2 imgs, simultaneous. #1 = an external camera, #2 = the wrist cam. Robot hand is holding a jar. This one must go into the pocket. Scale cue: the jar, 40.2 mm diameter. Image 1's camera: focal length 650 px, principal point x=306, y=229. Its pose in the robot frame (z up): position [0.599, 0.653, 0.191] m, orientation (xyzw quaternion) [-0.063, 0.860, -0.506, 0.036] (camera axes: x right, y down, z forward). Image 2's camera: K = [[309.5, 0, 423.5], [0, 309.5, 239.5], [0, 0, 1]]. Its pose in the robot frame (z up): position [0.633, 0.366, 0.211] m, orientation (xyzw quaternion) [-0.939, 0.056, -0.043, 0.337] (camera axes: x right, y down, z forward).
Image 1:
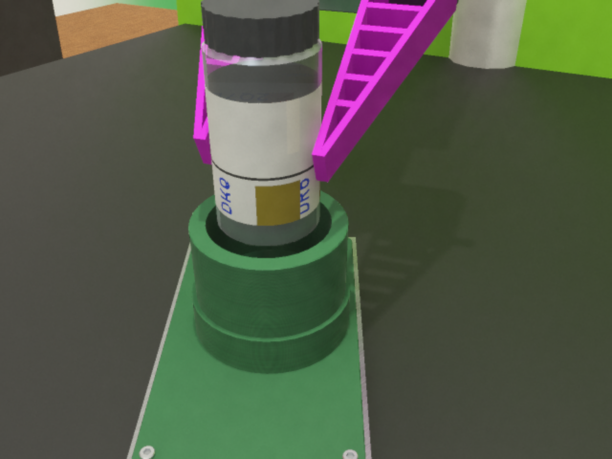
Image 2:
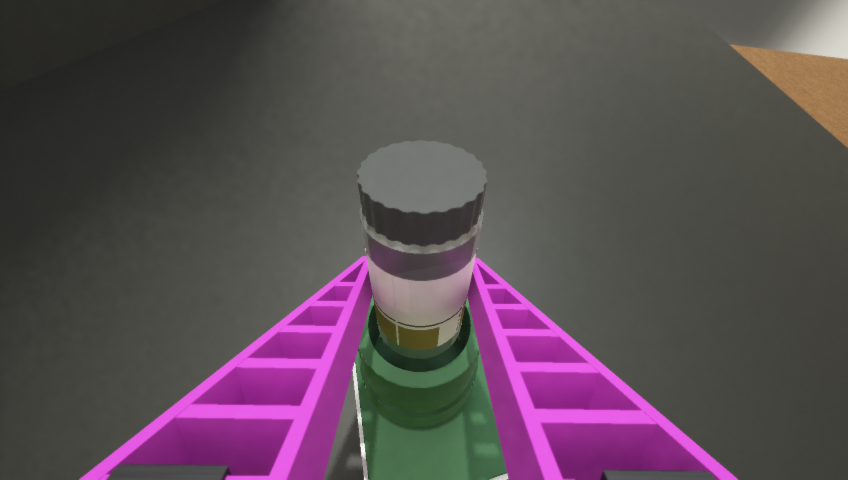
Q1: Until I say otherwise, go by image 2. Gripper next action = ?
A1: It's lined up and straight, so slide it straight in.
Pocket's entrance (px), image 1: x=268, y=220
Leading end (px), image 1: x=268, y=220
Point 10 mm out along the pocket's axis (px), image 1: x=268, y=198
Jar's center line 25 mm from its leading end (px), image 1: x=266, y=164
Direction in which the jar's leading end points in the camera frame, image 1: [0.00, 0.83, 0.56]
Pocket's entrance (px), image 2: x=419, y=320
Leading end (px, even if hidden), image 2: x=419, y=320
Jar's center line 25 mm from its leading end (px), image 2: x=420, y=290
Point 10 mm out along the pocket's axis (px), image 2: x=419, y=309
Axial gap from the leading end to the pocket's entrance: 0 mm
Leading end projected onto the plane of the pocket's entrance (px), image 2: x=419, y=320
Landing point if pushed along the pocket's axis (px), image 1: x=268, y=220
